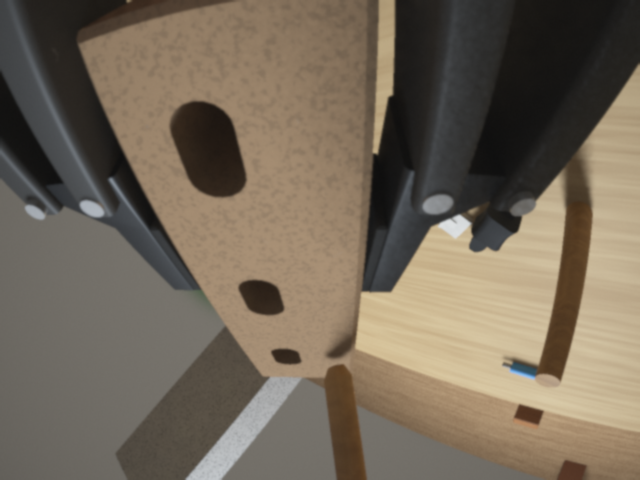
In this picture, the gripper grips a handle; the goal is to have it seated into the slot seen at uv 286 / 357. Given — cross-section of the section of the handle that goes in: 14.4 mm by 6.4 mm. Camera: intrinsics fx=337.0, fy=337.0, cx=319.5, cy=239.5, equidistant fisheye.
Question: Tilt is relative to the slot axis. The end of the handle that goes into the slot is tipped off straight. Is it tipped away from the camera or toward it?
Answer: toward
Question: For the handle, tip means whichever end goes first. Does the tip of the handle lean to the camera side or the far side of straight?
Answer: It leans to the camera side, by 8°.
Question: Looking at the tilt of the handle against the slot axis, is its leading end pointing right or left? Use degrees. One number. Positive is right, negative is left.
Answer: -7
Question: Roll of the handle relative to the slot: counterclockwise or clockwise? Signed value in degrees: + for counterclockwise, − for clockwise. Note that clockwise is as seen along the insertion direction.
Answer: -22
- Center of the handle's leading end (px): (335, 366)
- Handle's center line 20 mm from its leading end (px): (343, 424)
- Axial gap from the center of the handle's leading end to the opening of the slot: 3.6 mm
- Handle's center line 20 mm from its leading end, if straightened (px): (336, 424)
